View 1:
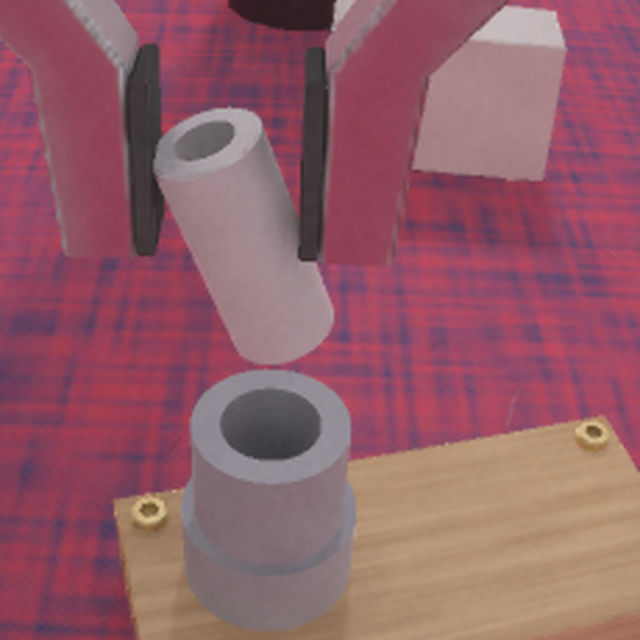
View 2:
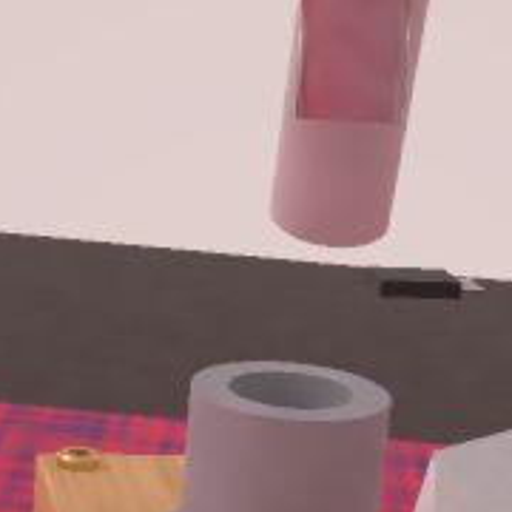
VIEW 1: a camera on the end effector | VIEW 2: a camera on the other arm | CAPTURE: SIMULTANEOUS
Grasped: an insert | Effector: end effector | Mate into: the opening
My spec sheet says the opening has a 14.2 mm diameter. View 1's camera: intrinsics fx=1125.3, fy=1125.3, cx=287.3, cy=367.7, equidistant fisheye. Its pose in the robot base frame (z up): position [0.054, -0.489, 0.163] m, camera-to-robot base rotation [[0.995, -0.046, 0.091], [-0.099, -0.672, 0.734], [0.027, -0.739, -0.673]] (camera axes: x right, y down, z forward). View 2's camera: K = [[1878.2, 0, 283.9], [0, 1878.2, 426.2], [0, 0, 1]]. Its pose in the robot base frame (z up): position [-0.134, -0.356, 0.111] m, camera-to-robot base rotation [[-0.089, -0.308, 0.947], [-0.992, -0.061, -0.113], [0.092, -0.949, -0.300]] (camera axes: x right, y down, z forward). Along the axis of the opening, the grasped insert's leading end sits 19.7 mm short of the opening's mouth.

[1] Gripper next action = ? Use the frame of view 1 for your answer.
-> Swing the insert's upper end 19° to the right and 2° away from the viewer, pivoting on its leading end. Move the insert 1 mm to the left and 2 mm away from the viewer. Then guide it straight in.
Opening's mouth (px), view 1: (270, 423)
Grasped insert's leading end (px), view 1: (283, 326)
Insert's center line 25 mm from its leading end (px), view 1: (216, 169)
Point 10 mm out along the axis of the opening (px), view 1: (272, 370)
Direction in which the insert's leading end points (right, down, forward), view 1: [0.30, 0.68, 0.67]
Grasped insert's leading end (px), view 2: (329, 215)
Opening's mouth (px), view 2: (291, 389)
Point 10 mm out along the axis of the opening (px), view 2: (299, 302)
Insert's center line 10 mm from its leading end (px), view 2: (342, 134)
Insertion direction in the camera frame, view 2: [-0.09, 0.95, 0.30]
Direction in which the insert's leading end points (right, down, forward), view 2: [-0.12, 0.80, 0.59]
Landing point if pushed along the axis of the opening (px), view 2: (311, 388)
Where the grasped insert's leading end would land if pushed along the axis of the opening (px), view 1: (280, 435)
